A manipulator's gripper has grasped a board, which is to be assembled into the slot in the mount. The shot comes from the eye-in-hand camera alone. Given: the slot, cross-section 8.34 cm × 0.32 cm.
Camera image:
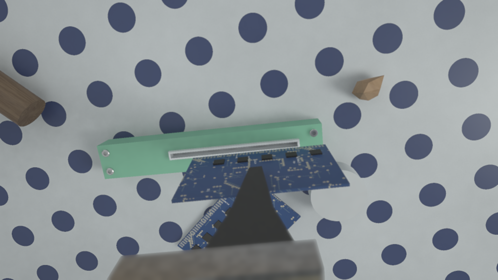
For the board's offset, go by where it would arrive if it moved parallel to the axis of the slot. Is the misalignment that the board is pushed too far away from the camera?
No
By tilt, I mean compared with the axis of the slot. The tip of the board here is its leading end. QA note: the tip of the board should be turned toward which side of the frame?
Right
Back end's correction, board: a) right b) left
b
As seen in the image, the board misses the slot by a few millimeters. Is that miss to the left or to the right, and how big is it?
To the right, 16.0 mm
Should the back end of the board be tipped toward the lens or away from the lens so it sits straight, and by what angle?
Toward the lens, 2°
